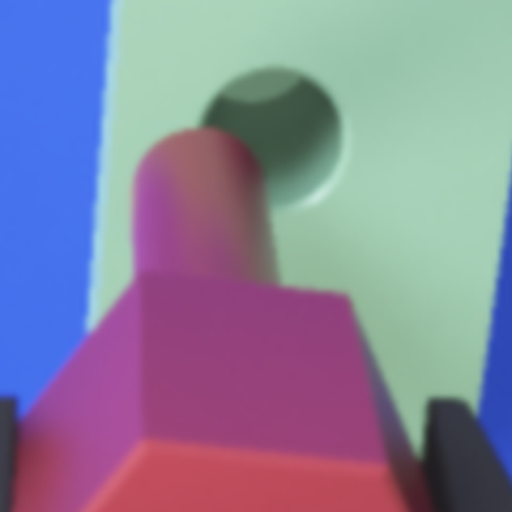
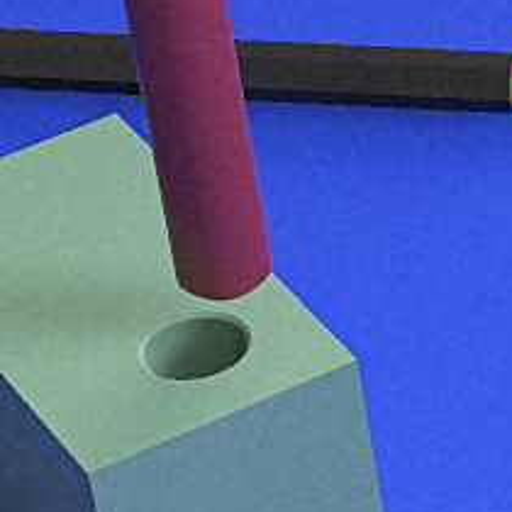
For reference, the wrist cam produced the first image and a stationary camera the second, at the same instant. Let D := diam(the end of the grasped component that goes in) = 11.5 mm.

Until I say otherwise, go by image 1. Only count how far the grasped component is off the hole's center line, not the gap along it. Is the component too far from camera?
Yes

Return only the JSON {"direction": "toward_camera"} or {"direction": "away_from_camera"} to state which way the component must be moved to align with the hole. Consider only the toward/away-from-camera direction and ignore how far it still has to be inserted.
{"direction": "toward_camera"}

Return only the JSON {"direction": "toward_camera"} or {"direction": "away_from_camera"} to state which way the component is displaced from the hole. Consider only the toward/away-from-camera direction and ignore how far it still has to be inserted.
{"direction": "away_from_camera"}

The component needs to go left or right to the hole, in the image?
Right

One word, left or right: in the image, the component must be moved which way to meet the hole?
right

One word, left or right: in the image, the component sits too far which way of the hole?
left
